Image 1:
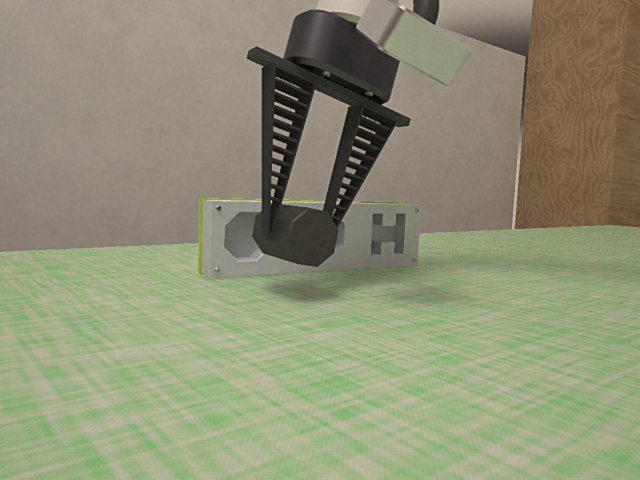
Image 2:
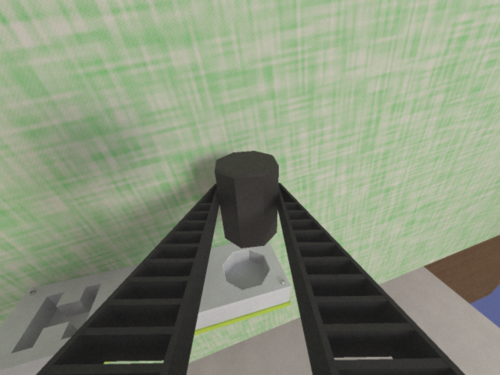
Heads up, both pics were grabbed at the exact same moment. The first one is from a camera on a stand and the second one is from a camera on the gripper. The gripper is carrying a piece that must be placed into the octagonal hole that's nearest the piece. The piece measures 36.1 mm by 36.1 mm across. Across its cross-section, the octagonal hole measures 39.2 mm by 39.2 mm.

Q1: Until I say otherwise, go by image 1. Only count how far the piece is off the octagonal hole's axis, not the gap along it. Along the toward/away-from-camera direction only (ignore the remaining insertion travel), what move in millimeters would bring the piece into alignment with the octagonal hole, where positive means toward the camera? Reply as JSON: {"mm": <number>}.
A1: {"mm": -5}
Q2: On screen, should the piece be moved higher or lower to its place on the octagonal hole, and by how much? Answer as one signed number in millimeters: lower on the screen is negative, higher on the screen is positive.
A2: -10 mm
